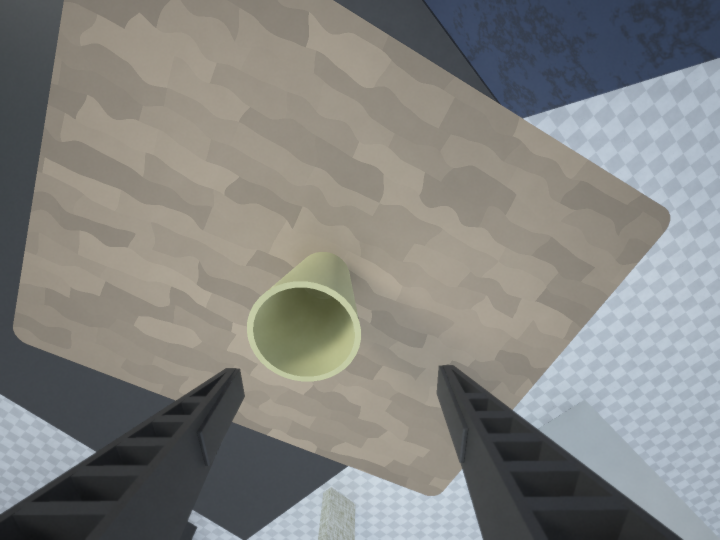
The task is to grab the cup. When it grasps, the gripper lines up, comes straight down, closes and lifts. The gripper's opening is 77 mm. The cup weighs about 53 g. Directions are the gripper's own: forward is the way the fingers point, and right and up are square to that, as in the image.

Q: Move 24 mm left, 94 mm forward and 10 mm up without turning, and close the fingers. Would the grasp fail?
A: No.

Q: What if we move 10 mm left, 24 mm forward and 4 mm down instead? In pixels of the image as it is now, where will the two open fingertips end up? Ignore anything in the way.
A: (242, 356) and (403, 354)
